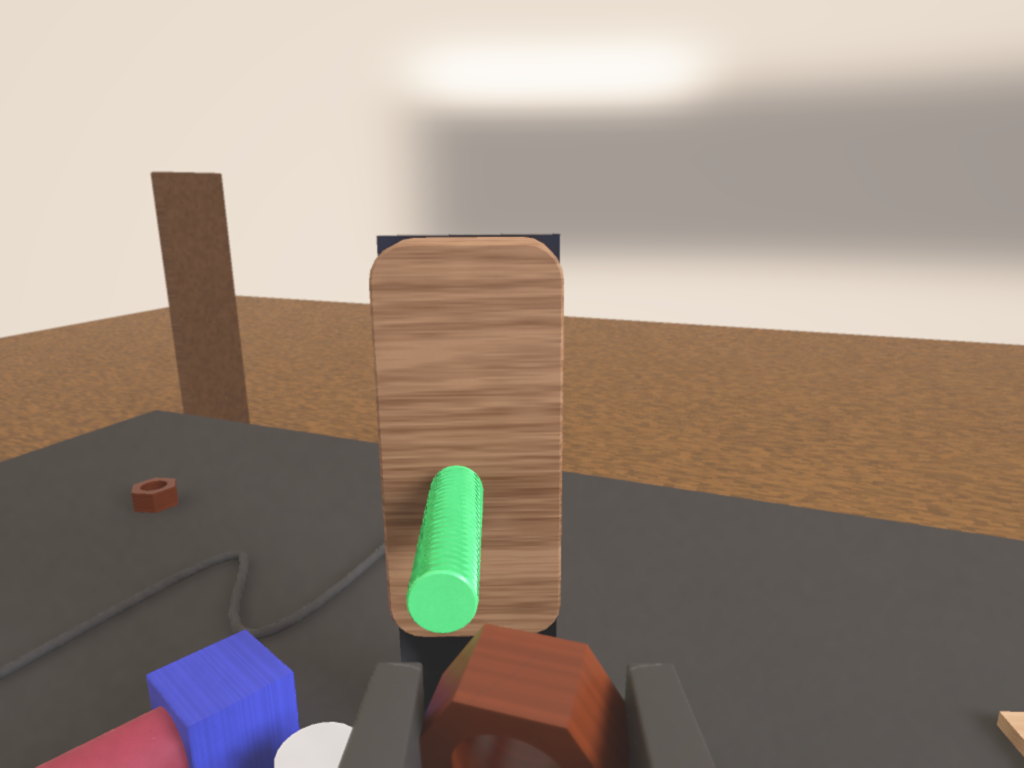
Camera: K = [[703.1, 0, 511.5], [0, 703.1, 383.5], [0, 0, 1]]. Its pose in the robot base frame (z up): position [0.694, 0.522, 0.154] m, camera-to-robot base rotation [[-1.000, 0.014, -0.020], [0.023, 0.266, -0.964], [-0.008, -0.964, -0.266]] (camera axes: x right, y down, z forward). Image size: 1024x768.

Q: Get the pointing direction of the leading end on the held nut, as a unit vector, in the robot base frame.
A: [-0.30, -0.93, 0.21]
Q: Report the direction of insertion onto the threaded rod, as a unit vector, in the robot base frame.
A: [0.00, -1.00, 0.00]
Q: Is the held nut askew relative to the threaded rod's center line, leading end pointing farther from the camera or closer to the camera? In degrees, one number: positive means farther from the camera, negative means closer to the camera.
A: -14
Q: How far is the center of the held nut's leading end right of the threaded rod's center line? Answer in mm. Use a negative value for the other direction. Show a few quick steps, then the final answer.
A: Leading end at (536, 693), threaded rod at (441, 603)
Gap along the axis ≈ 45.2 mm
Pushed straight on, it lands at (524, 545)
Its miss has a component of 80.5 px right
Scale that way ≈ 4.69 px/mm
Offset = 80.5 / 4.69 = 17.2 mm
Answer: 17.2
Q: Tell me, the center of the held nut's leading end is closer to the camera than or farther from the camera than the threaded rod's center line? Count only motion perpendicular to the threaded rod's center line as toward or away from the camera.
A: Closer
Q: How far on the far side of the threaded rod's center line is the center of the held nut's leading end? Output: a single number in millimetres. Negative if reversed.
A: -14.3
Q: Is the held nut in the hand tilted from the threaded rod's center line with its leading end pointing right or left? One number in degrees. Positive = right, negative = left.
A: 17
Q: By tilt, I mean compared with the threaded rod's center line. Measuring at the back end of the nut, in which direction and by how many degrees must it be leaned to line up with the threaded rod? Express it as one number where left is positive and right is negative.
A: -17°
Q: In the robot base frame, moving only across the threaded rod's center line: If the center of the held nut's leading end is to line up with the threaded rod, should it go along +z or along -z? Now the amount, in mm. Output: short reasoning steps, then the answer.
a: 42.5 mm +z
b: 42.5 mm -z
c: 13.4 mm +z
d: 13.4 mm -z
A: Move right ≈ -17.2 mm, along [-1.00, 0.00, -0.05]
Move farther from the camera ≈ 14.3 mm, along [0.05, 0.00, -1.00]
z: -17.2 × -0.05 + 14.3 × -1.0 = -13.4 mm
Answer: d
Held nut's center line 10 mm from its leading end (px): (518, 753)
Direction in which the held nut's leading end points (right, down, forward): [0.28, -0.46, 0.85]
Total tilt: 22°
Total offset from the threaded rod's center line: 22.3 mm
